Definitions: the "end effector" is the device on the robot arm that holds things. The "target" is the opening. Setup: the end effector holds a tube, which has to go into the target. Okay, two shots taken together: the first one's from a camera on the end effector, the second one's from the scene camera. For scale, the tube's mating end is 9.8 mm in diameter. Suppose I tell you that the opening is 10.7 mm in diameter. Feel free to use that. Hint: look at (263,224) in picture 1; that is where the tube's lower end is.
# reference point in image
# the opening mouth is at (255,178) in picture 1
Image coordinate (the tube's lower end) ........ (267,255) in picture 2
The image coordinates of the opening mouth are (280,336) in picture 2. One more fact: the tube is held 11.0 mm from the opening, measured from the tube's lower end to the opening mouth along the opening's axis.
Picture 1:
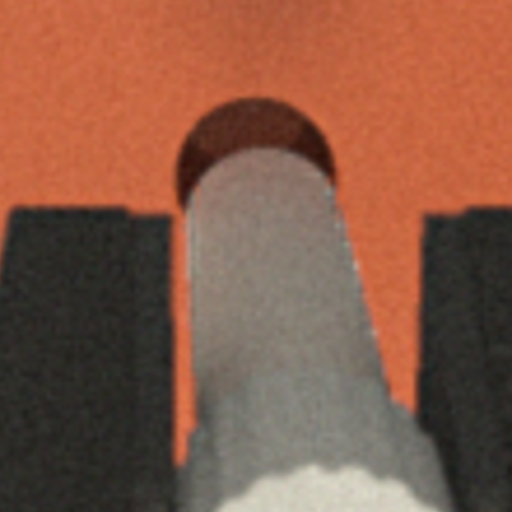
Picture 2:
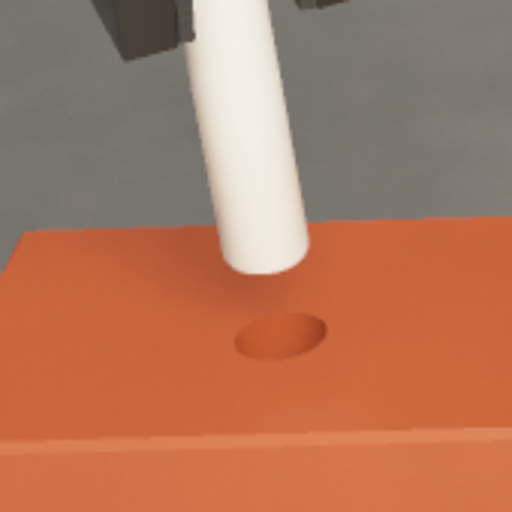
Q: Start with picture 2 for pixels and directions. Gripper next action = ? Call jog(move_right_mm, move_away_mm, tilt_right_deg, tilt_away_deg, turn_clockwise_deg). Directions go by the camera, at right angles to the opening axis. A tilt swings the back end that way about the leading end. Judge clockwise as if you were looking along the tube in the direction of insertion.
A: jog(-0.2, 0.2, 0, 0, 0)
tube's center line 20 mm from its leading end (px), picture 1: (278,316)
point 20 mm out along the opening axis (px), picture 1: (268,258)
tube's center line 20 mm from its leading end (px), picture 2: (239,100)
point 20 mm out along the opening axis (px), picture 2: (253,185)
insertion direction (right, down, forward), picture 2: [0.05, 0.86, 0.51]
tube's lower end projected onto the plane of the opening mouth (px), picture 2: (282,337)
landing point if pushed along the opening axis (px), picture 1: (257,182)
